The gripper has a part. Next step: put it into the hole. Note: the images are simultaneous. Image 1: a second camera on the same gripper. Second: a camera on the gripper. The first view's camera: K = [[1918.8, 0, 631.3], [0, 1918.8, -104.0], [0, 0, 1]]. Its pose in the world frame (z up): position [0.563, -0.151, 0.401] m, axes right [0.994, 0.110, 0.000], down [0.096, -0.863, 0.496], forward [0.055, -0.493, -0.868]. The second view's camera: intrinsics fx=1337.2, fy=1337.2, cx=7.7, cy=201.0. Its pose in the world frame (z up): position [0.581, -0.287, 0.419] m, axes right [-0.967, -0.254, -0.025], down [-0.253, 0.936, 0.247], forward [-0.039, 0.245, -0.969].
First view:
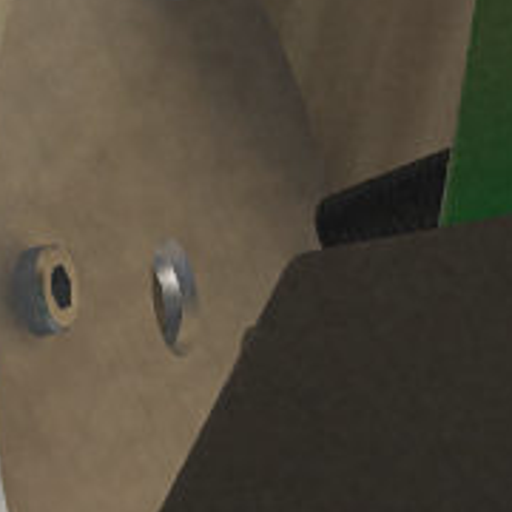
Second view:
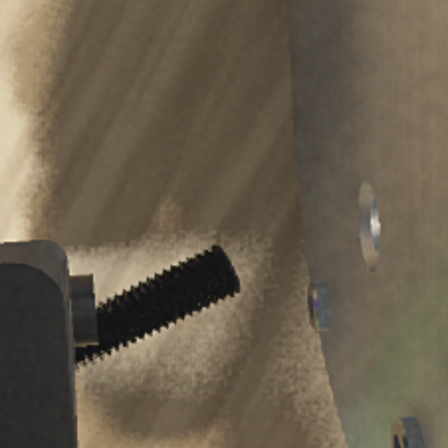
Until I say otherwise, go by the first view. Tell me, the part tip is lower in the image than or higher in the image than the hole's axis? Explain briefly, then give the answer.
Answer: Leading end at [337, 231], hole at [175, 297]
Gap along the axis ≈ 14.8 mm
Pushed straight in, it lands at [161, 264]
Its miss has a component of 35.4 px toward the top of the picture
Scale that way ≈ 12.56 px/mm
Offset = 35.4 / 12.56 = 2.8 mm
Final answer: higher
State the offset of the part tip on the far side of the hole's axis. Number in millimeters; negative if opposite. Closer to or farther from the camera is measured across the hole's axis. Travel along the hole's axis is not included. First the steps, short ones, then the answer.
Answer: The first view: leading end at [337, 231], hole at [175, 297]
The second view: leading end at [228, 267], hole at [368, 226]
Let g be the gap along the axis, d the offset away from the first view's camera, and s the offset downward in the first view
s ≈ -2.8 mm
In the first view it looks 13.0 mm out along the axis: 0.93 g + 0.37 d = 13.0
In the second view it looks 3.3 mm across the axis (down is positive): -0.81 d - 0.59 s = 3.3
Solving: g = 14.8 mm, d = -2.0 mm
Final answer: -2.0
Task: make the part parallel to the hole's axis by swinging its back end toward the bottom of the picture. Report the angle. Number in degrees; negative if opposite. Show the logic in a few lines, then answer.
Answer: Leading end at [337, 231]
10 mm back along its center line: [436, 192]
If it were straight, that would be at [459, 208]
The difference has a component of 19.0 px toward the top of the picture
At about 12.96 px/mm, that's 19.0 / 12.96 = 1.5 mm
Its back end leans asin(1.5 / 10) = 9° that way, so its leading end points toward the bottom of the picture
Final answer: 9
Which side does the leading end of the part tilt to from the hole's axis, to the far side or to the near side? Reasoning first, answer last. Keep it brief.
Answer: If it were straight, the part would be seen about 73° from end-on
It's seen about 53° from end-on
Its back end leans 73 - 53 = 20° to the near side, so its leading end points to the far side
Final answer: far side
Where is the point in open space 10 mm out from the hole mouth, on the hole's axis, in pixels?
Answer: [293, 275]
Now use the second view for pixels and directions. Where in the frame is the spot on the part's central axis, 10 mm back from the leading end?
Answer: [144, 309]
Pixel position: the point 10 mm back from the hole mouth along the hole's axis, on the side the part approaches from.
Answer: [273, 233]
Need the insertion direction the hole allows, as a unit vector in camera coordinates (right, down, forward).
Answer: [1.00, -0.07, -0.05]
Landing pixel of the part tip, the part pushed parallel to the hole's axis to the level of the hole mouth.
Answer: [369, 257]
